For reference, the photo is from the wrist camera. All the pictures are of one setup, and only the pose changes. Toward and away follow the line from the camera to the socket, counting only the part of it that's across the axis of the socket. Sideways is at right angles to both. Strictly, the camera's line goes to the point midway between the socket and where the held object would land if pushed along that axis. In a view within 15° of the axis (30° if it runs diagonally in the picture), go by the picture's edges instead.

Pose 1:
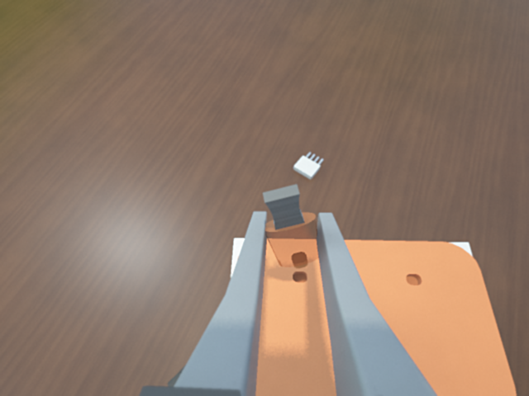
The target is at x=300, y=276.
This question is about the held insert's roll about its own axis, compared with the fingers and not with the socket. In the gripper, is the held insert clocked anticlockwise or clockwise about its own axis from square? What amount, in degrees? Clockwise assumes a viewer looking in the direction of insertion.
anticlockwise, 13°
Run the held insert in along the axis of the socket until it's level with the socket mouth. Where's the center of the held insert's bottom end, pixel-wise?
x=297, y=276

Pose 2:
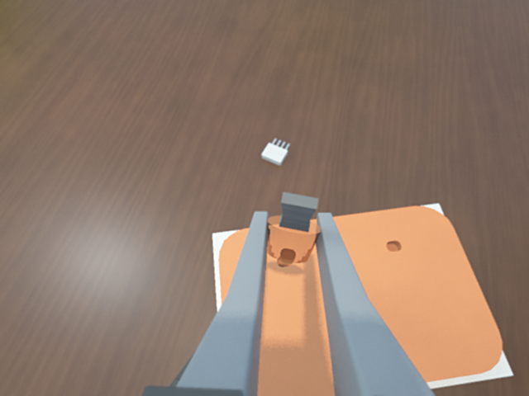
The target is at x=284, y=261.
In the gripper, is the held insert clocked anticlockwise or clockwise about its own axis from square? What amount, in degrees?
clockwise, 10°
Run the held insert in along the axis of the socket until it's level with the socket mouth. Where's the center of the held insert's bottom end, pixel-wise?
x=285, y=268

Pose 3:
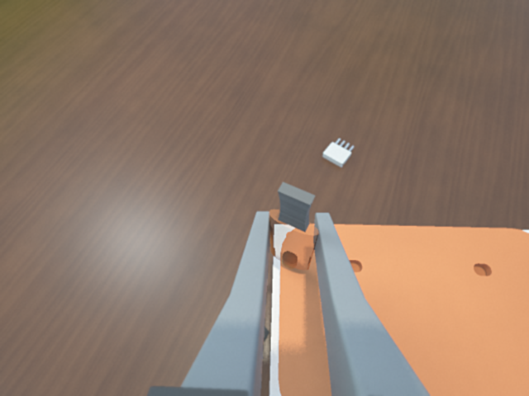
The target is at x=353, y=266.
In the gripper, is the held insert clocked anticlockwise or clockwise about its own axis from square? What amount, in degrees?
clockwise, 25°
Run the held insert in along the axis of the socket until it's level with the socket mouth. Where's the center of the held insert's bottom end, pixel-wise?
x=289, y=264

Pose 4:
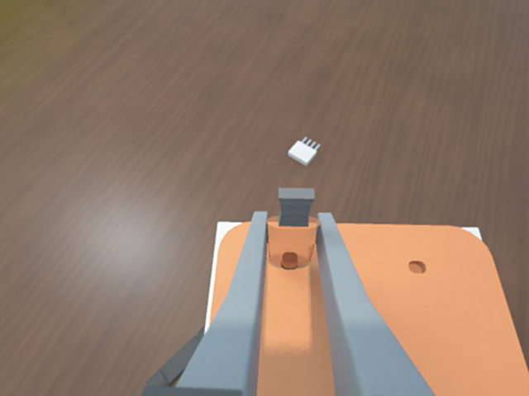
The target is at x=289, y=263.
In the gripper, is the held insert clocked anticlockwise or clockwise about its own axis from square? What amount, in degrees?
0°
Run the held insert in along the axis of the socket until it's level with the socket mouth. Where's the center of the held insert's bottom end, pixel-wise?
x=289, y=263

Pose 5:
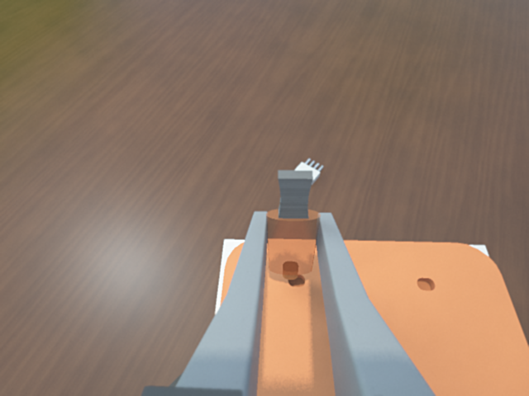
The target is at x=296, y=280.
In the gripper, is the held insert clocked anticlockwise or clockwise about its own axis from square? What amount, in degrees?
0°
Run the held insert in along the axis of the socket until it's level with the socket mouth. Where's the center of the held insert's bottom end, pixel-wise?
x=289, y=278
